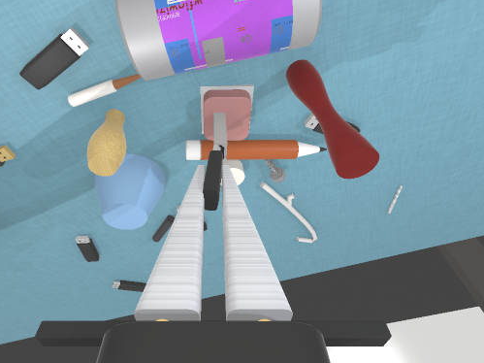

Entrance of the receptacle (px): (220, 153)
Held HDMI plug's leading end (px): (217, 153)
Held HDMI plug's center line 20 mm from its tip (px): (214, 170)
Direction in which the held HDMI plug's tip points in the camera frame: [0.09, -0.58, 0.81]
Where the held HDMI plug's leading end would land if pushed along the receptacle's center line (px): (217, 151)
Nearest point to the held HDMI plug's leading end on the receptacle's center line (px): (220, 155)
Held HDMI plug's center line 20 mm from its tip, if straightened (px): (217, 174)
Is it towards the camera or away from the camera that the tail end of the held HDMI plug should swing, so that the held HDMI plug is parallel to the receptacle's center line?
Away
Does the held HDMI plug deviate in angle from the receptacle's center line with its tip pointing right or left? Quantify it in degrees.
Right, 5.0 degrees
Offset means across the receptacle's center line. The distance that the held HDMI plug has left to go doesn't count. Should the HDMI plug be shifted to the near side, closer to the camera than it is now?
No
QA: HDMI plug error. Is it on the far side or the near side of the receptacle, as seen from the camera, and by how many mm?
Near side, 2 mm
